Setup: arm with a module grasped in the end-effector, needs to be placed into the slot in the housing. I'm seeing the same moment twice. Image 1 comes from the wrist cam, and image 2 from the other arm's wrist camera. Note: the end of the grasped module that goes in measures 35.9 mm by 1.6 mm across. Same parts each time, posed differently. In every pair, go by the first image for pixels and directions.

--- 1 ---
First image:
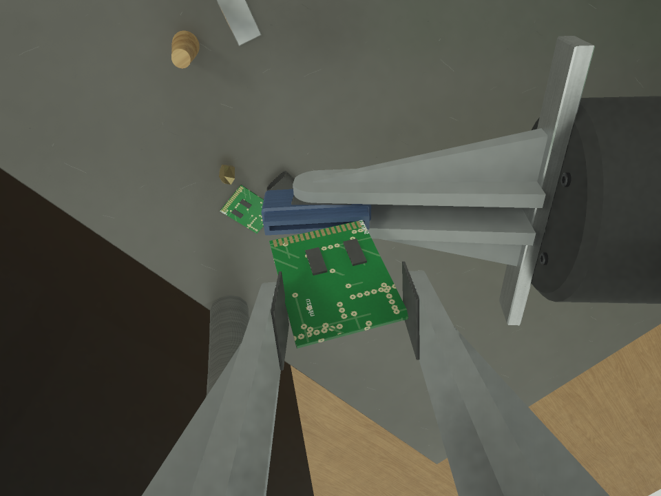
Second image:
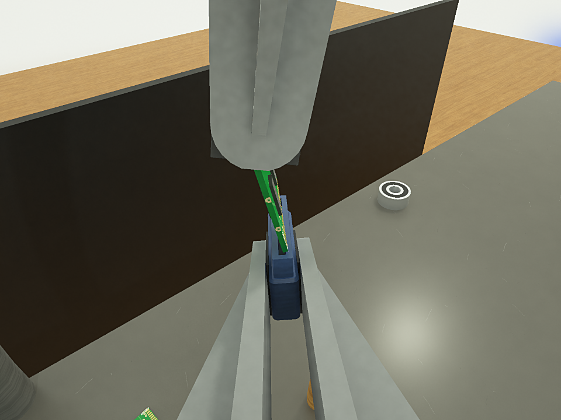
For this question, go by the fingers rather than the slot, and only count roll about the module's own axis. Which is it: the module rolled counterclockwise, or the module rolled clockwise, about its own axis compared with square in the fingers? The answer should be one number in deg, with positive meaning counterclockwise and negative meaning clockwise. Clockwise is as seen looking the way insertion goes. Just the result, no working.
-1
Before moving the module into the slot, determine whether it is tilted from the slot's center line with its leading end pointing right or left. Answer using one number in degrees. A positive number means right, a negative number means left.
-14
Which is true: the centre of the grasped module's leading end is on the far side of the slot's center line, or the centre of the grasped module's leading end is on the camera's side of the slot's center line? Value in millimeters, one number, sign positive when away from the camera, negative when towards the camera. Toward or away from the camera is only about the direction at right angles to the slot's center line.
0
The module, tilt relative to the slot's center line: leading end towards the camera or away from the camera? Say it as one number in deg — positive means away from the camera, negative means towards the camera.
-10
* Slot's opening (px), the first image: (316, 225)
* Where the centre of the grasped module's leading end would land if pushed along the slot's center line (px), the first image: (316, 225)
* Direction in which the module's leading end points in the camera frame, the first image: [-0.27, -0.68, 0.69]
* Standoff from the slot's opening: 4 mm

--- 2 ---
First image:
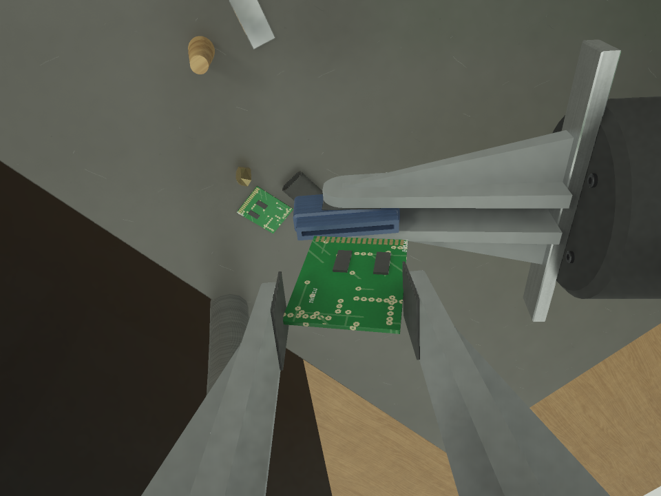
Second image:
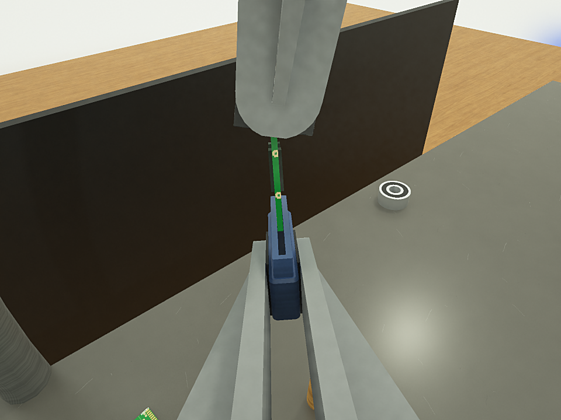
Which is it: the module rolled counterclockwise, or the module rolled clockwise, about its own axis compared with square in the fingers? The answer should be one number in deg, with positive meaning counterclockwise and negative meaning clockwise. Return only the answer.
0
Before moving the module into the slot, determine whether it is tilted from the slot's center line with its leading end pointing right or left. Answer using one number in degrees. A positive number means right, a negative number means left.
12
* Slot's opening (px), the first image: (347, 230)
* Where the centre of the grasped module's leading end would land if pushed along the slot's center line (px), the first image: (358, 229)
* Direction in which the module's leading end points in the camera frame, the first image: [0.19, -0.58, 0.79]
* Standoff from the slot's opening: 7 mm

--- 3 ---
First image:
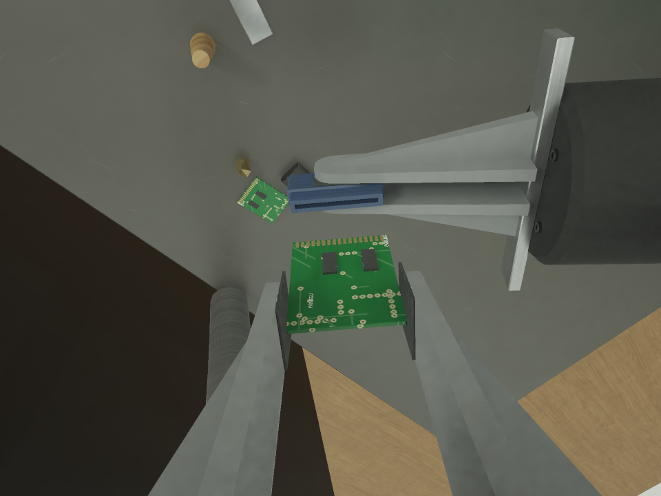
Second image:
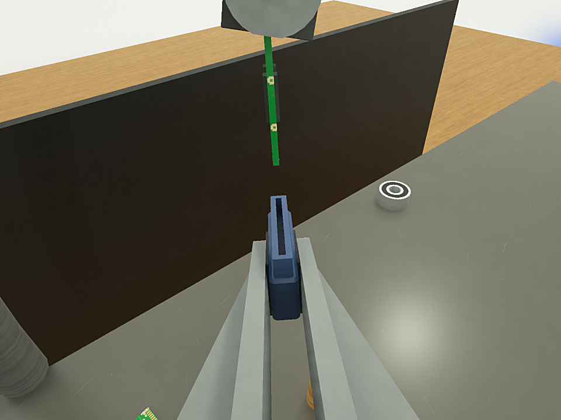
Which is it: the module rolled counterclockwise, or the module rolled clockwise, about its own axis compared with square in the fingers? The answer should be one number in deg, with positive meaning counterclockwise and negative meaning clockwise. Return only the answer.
0
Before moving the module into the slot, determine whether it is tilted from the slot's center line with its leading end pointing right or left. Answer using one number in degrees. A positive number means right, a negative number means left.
0
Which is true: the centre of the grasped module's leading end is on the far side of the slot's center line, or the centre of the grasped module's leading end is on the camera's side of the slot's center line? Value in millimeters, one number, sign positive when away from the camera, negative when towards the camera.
0
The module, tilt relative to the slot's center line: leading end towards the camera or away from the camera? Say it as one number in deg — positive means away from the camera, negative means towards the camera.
0
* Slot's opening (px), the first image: (336, 203)
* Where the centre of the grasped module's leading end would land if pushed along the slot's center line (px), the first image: (336, 203)
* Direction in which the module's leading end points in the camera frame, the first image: [-0.03, -0.57, 0.82]
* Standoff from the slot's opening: 28 mm

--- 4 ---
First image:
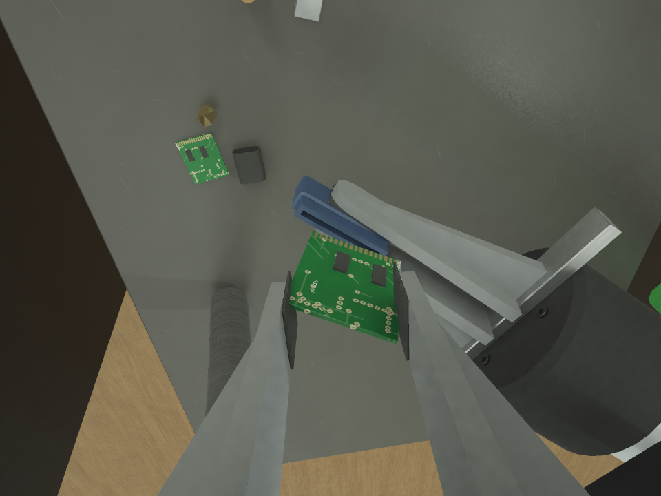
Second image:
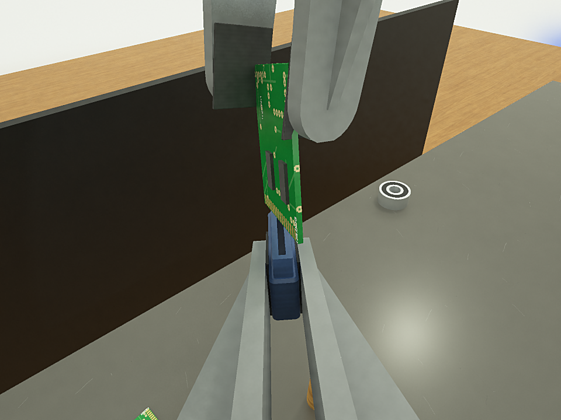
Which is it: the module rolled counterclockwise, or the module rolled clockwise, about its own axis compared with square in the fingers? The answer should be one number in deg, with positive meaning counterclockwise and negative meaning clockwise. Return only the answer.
-22
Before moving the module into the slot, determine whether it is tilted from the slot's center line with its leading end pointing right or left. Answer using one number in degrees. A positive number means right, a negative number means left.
7
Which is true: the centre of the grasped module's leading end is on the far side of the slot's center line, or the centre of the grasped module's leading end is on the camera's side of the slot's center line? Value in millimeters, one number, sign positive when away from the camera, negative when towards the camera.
3
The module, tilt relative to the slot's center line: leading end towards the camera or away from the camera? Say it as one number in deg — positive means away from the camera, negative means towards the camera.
4
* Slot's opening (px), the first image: (341, 234)
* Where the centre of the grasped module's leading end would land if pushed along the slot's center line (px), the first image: (355, 241)
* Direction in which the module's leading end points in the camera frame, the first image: [0.15, -0.48, 0.86]
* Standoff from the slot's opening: 5 mm

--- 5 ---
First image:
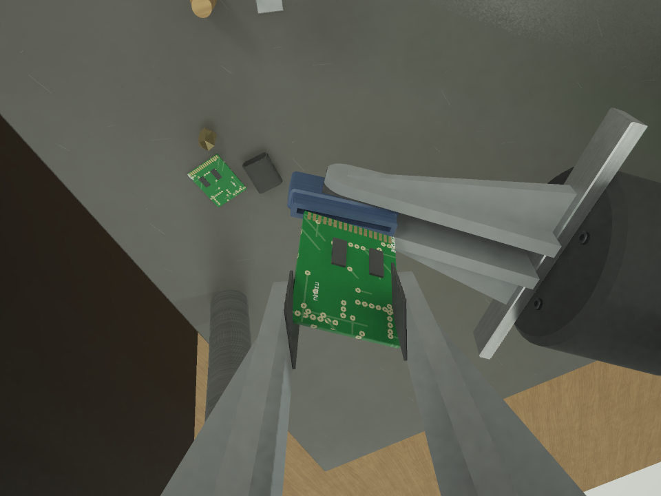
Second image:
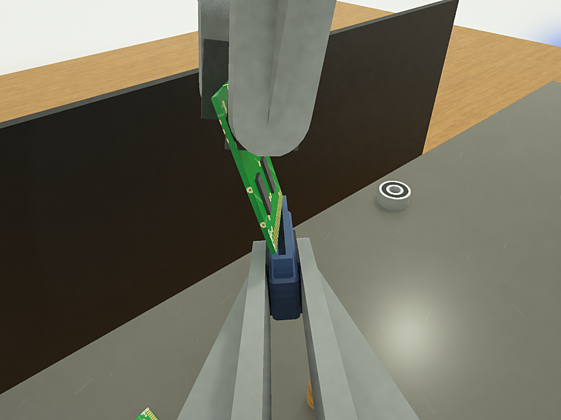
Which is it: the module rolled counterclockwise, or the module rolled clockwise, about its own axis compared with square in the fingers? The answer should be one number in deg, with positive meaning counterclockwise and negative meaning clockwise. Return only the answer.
-24
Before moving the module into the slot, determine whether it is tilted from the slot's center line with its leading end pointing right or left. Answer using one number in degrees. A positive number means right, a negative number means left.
6
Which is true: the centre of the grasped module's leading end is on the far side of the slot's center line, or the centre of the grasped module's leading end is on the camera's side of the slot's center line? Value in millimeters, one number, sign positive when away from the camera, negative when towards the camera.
1
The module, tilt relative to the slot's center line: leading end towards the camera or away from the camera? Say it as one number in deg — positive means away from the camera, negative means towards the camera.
-12
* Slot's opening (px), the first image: (344, 220)
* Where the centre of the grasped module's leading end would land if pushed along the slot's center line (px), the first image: (349, 223)
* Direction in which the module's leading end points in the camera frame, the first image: [0.06, -0.74, 0.67]
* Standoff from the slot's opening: 2 mm

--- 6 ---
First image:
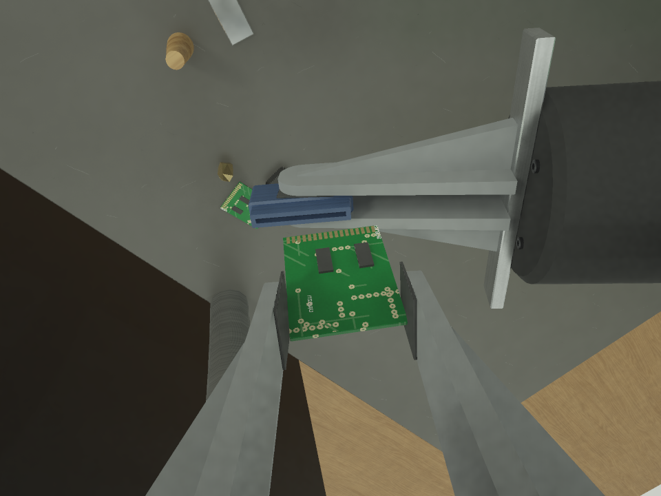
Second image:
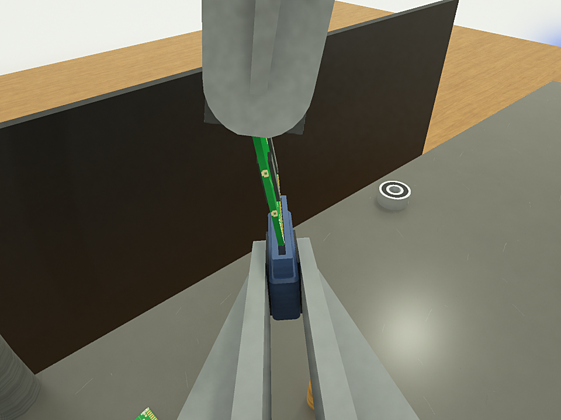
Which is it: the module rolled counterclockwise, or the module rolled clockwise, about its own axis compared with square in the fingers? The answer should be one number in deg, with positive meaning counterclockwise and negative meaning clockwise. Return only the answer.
0
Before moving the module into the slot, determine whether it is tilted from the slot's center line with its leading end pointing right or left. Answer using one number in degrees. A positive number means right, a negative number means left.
-6
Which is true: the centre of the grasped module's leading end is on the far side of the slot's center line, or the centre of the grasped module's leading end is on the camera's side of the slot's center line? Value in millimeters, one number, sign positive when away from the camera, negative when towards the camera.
-1
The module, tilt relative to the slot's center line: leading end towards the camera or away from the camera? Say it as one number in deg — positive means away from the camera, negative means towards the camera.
-7
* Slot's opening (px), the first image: (300, 217)
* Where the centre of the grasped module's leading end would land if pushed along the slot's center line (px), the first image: (329, 215)
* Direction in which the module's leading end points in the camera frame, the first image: [-0.12, -0.66, 0.74]
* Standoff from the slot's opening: 13 mm
